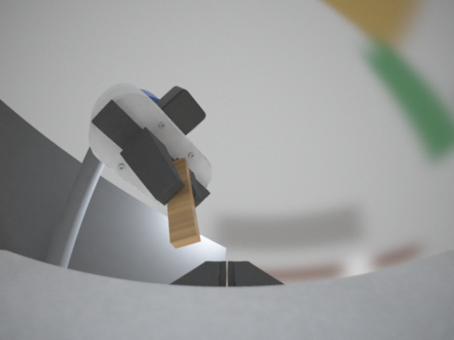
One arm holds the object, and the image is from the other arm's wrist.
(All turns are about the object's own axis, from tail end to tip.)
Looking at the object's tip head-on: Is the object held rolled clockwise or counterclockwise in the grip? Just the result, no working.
clockwise
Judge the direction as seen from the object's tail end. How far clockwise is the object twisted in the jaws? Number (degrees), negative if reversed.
-17
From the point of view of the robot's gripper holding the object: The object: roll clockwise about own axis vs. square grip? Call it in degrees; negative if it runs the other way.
-17
